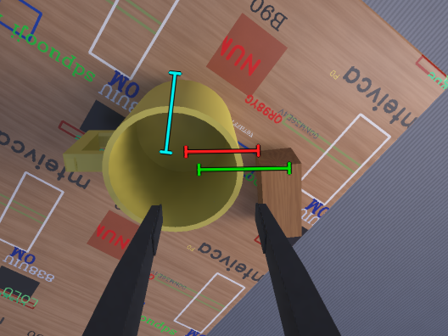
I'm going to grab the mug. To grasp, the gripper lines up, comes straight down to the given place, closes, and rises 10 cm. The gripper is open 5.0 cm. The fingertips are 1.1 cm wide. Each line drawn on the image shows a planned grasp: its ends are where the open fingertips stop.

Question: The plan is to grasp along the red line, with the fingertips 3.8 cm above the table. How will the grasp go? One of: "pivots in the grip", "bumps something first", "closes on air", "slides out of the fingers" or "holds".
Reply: holds
